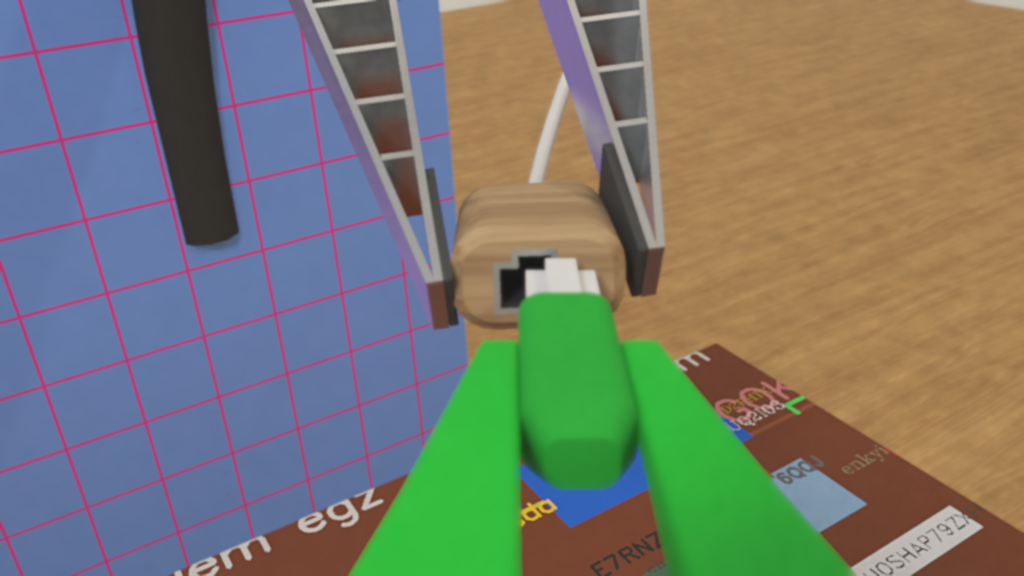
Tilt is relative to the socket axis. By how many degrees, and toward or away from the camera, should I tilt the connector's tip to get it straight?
2 degrees, away from the camera.
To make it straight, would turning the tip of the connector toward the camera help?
No
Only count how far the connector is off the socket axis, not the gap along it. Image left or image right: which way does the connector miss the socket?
Image right
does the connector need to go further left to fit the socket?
yes
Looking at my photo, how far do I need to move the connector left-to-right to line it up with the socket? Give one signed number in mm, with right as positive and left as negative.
-4.1 mm
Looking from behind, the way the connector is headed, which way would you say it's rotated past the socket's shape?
Clockwise.
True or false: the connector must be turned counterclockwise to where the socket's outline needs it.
True
